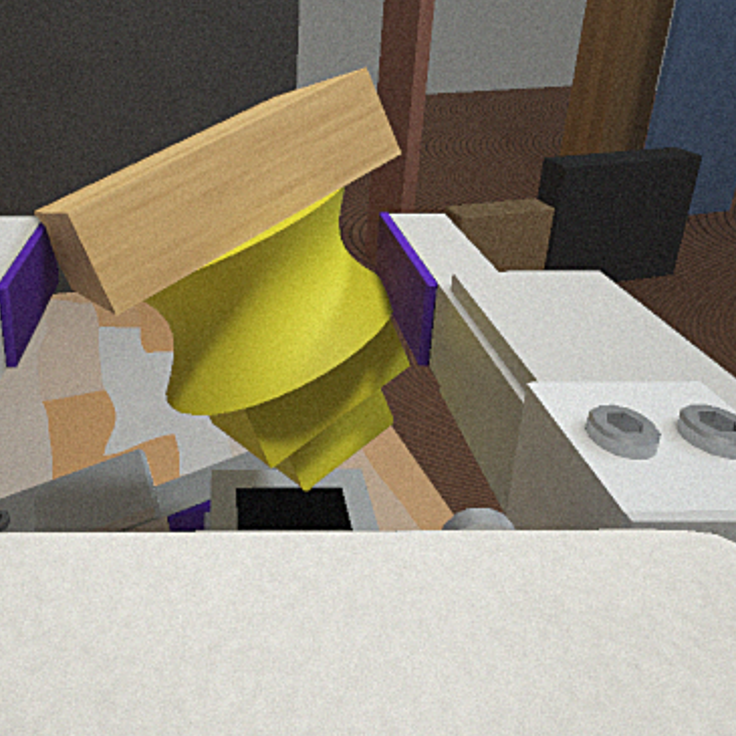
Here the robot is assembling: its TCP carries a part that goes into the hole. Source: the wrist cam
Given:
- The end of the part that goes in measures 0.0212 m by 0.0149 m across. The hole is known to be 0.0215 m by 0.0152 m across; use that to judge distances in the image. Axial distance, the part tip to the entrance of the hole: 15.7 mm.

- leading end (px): [328, 443]
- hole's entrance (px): [293, 517]
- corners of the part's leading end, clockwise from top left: [267, 461], [347, 403], [392, 424], [306, 491]
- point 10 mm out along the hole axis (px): [294, 474]
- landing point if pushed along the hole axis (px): [324, 511]
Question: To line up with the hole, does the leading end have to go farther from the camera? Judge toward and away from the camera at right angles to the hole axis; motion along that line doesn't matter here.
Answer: no
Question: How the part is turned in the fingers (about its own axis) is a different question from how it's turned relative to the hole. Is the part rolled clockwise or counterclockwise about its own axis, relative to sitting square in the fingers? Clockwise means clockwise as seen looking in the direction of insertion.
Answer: counterclockwise
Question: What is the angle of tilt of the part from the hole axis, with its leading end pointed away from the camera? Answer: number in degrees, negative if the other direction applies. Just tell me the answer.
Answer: -5
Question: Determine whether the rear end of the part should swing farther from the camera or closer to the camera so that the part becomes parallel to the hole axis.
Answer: closer
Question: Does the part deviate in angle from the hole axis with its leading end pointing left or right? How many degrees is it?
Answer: 25 degrees right
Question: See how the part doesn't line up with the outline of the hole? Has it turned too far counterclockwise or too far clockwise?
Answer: counterclockwise
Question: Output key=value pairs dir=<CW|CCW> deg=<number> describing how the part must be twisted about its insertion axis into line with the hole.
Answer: dir=CW deg=28
